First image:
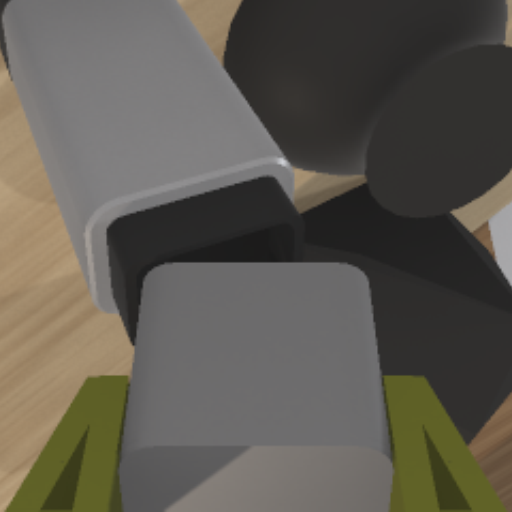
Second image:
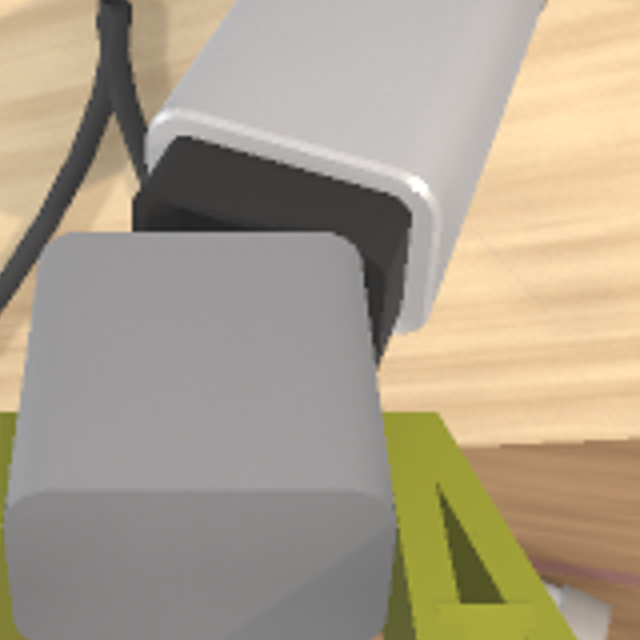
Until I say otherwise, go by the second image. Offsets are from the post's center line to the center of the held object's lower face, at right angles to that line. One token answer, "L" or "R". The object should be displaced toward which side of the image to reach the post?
R

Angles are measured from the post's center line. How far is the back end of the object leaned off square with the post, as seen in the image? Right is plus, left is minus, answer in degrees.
22.0°

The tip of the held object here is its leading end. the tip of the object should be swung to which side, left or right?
right
